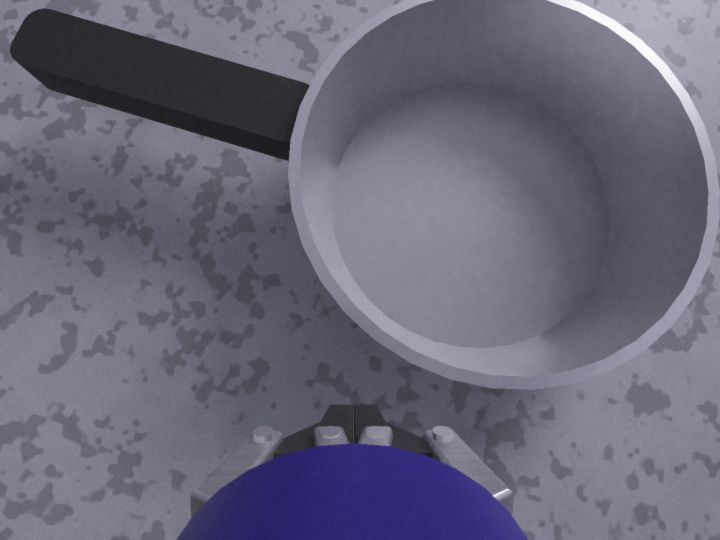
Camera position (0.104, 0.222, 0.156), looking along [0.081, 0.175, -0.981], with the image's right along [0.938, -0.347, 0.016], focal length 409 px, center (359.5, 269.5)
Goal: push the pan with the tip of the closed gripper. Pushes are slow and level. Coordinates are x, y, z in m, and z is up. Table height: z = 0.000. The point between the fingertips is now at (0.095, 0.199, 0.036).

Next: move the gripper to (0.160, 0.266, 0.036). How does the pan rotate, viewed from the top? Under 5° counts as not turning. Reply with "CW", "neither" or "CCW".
neither
